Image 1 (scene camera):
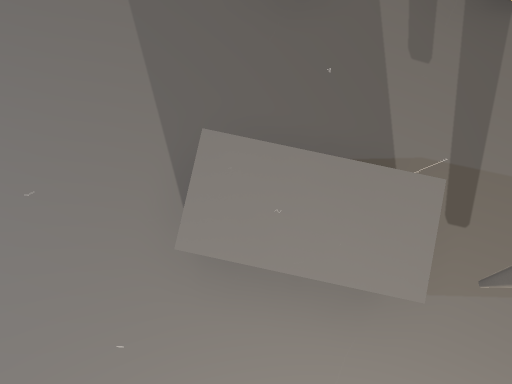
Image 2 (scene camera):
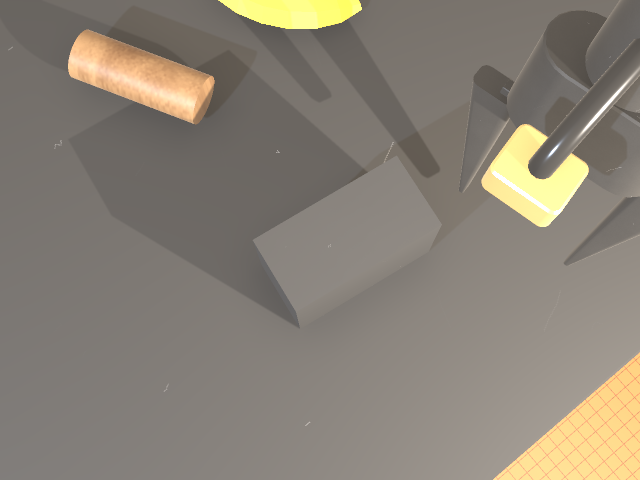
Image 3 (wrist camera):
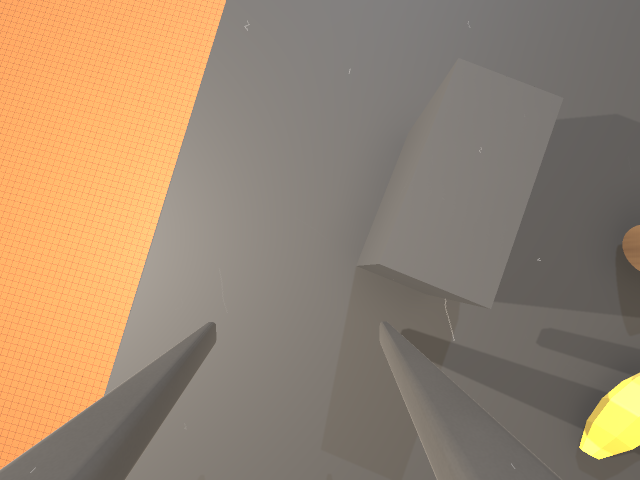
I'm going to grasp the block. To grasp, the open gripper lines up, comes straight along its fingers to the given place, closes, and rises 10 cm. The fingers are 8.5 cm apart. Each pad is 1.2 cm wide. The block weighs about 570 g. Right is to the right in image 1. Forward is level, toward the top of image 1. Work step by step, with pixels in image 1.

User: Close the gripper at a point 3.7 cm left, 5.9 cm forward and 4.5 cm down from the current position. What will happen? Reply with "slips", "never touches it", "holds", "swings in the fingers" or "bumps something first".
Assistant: Open fingertips: (386, 179) and (417, 329)
Their height above the table: 3.5 cm
Way in: clear.
The fingers overlap it by 5.7 cm from their tips.
They meet a corner or a slope.
That's too steep for friction to hold.
Answer: slips
